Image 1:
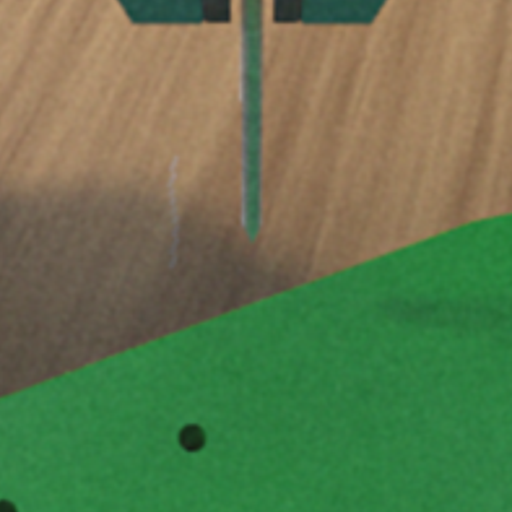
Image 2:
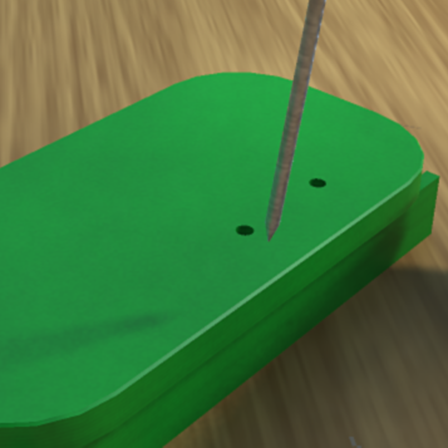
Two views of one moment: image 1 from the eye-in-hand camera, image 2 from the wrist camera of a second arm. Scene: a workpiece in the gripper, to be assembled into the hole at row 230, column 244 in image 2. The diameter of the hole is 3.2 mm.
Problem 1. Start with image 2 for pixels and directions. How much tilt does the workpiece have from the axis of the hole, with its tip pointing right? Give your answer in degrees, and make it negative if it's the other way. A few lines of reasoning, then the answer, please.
Tip at [268, 240]
30 mm back along its center line: [304, 66]
If it were straight, that would be at [281, 60]
The difference has a component of 22.5 px right
At about 7.26 px/mm, that's 22.5 / 7.26 = 3.1 mm
Its top leans asin(3.1 / 30) = 6° that way, so its tip points left
Answer: -6
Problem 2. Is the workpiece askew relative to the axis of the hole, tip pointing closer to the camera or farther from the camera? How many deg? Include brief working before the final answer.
Tip at [268, 240]
30 mm back along its center line: [304, 66]
If it were straight, that would be at [281, 60]
The difference has a component of 3.8 px closer to the camera
At about 3.11 px/mm, that's 3.8 / 3.11 = 1.2 mm
Its top leans asin(1.2 / 30) = 2° that way, so its tip points farther from the camera
Answer: Farther, 2°
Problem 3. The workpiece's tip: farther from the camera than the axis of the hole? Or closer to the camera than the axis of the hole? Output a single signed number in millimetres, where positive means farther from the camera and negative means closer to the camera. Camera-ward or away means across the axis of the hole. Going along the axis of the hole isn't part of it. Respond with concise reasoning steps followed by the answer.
Image 2: tip at [268, 240], hole at [244, 230]
Image 1: tip at [252, 241], hole at [192, 437]
Let g be the gap along the axis, d the offset away from image 2's camera, and s the offset to the right in image 2
s ≈ 3.9 mm
In image 2 it looks -1.3 mm out along the axis: 0.84 g + 0.55 d - 0.01 s = -1.3
In image 1 it looks 20.8 mm out along the axis: 0.4 g - 0.81 d + 0.42 s = 20.8
Solving: g = 10.6 mm, d = -18.4 mm
Answer: -18.4
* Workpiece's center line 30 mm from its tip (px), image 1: [252, 52]
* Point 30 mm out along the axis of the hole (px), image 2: [254, 69]
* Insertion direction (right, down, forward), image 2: [-0.06, 0.88, 0.48]
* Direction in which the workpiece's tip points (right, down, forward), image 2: [-0.16, 0.84, 0.51]
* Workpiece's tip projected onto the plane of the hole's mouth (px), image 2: [264, 297]
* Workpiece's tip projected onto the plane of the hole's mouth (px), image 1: [245, 289]
